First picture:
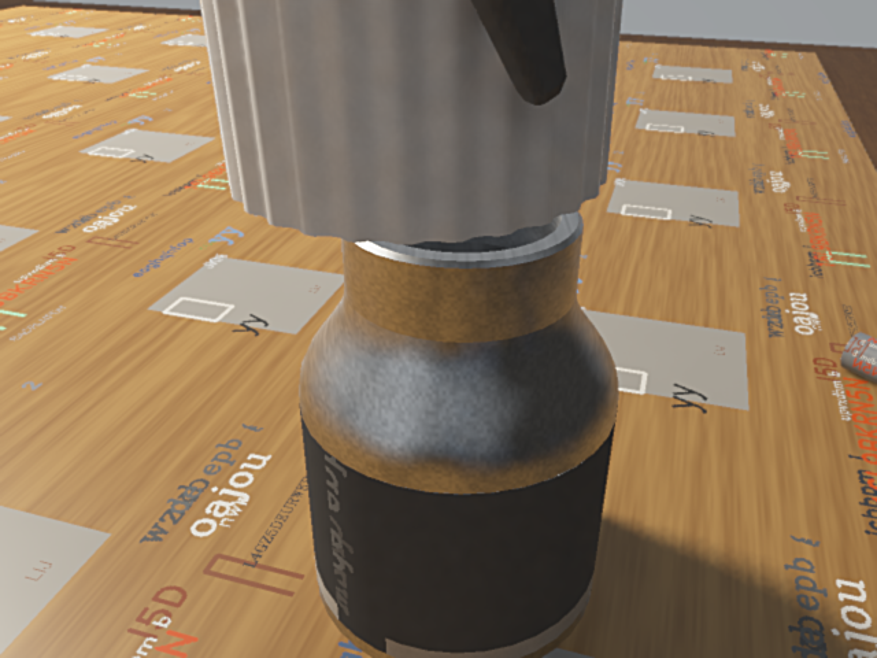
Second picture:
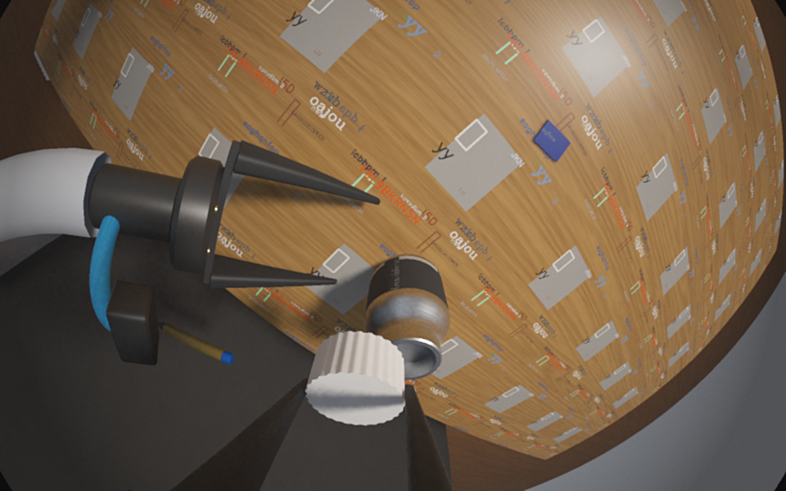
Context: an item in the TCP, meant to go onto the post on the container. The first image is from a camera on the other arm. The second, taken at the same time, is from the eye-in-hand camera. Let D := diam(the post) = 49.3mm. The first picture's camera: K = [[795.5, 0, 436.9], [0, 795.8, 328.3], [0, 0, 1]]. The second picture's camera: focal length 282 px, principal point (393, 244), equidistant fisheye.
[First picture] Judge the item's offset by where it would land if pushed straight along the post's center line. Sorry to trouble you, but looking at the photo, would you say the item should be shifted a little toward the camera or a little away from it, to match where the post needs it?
away
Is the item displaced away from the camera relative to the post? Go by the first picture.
No
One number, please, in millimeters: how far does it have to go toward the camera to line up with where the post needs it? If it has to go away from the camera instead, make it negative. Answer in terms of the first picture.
-39.8 mm
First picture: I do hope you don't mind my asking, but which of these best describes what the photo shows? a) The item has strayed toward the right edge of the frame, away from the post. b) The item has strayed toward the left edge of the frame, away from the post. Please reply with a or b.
b
